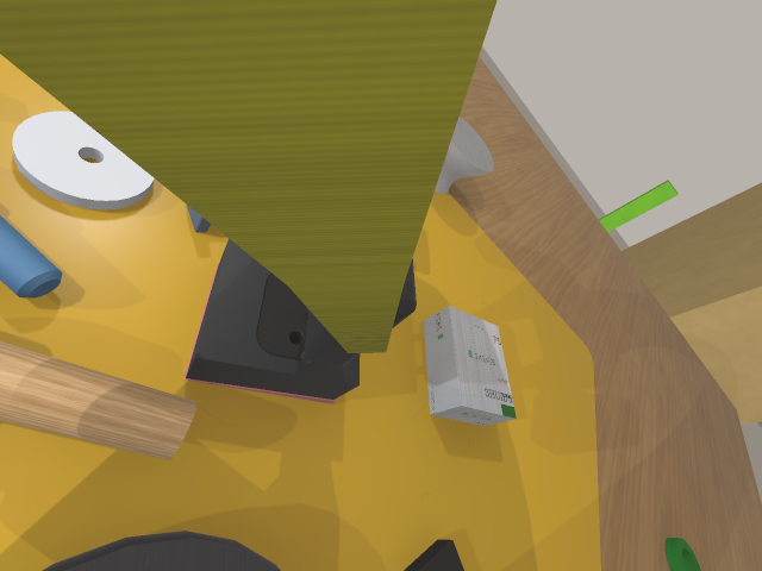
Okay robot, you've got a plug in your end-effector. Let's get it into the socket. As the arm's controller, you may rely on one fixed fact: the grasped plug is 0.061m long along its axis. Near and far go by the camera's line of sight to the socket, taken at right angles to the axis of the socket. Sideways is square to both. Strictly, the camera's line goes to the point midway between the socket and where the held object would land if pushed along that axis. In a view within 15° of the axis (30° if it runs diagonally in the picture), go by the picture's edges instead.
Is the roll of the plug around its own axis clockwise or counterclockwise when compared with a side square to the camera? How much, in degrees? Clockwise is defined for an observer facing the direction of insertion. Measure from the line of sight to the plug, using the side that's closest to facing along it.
Counterclockwise, 32°

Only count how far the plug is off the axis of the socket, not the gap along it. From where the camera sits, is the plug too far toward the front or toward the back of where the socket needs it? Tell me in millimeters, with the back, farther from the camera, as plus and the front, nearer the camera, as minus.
-4.5 mm

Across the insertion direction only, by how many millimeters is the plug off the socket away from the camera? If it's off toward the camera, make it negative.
-4.5 mm
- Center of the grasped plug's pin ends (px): [308, 333]
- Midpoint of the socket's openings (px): [299, 314]
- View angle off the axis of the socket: 33°
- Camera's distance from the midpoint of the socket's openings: 14.0 cm
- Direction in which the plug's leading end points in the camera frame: [-0.49, 0.49, 0.72]
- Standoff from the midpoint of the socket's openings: 1.7 mm
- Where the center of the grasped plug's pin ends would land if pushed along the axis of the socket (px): [307, 335]
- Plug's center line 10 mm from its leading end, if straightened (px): [319, 323]
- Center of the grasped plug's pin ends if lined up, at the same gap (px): [301, 312]
